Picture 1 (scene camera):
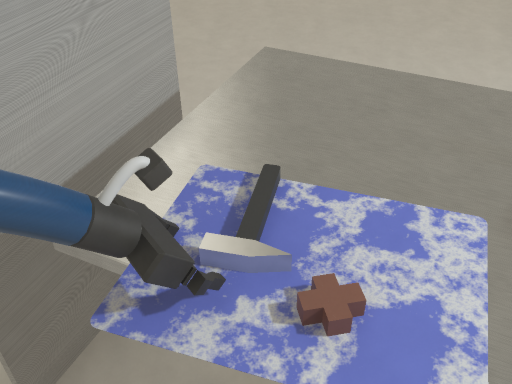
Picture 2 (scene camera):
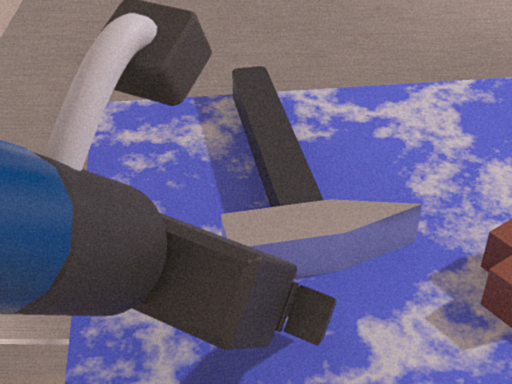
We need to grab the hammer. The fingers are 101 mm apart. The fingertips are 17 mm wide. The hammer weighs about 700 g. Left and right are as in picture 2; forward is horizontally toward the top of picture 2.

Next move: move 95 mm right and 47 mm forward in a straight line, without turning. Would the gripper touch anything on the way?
Yes
